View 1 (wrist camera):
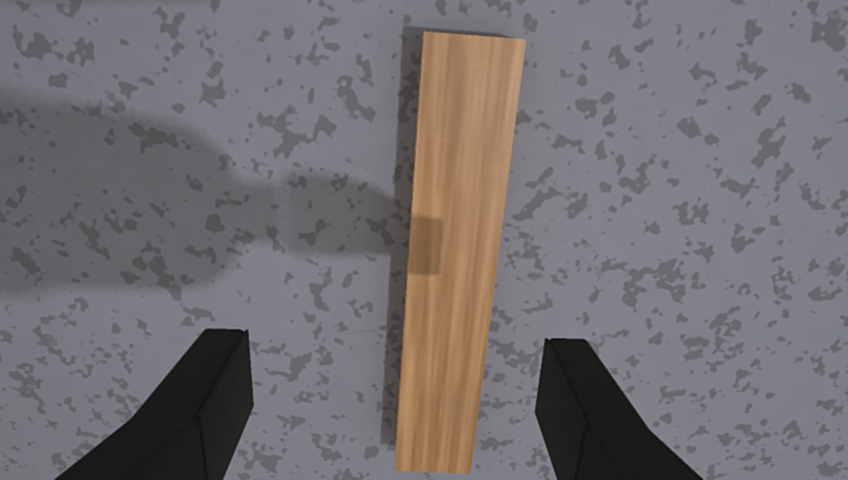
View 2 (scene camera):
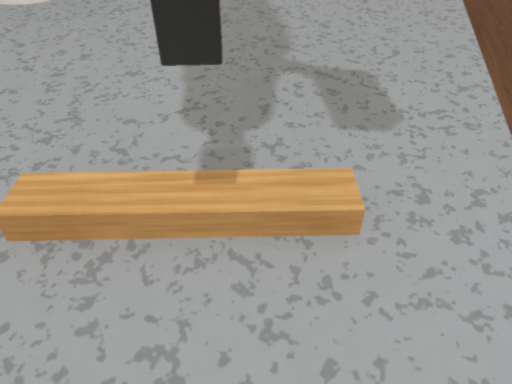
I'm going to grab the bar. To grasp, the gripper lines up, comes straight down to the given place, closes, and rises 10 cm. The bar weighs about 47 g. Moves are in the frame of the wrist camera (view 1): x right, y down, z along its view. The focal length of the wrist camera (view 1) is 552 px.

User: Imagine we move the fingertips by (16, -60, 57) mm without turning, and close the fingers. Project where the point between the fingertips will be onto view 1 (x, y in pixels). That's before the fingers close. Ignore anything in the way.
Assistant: (456, 139)

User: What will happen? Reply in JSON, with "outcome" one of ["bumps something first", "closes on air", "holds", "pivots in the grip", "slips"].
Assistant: {"outcome": "holds"}

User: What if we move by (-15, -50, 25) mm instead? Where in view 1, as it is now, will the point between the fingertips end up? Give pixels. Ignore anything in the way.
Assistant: (342, 156)

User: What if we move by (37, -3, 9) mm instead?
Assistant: (557, 349)
